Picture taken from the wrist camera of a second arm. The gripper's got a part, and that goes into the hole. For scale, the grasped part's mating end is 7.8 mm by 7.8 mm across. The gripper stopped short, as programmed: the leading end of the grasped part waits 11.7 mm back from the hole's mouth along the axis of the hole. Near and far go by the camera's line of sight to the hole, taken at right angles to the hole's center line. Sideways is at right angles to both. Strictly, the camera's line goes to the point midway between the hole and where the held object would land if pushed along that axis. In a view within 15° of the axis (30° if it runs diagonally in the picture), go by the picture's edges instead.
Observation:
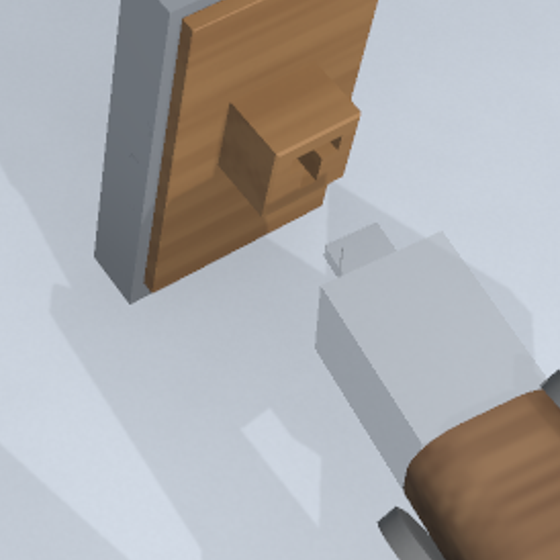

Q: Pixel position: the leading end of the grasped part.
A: (348, 248)
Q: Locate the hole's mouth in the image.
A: (312, 166)
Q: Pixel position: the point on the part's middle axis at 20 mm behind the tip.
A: (430, 372)
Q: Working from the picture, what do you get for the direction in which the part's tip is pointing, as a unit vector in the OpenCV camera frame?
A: [-0.40, -0.70, 0.59]
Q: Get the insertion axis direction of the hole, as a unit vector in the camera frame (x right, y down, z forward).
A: [-0.52, -0.65, 0.56]
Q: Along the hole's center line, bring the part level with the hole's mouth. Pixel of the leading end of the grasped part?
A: (294, 186)
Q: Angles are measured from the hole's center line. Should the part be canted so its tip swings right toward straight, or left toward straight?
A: Left
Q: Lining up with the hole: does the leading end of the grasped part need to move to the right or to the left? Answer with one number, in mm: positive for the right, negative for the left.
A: 3.5
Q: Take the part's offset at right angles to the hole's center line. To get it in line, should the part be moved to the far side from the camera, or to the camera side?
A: To the camera side, 1.1 mm.
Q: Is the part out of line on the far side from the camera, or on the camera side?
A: On the far side from the camera, 1.1 mm.
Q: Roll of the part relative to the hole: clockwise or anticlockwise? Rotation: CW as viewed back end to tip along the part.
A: Anticlockwise
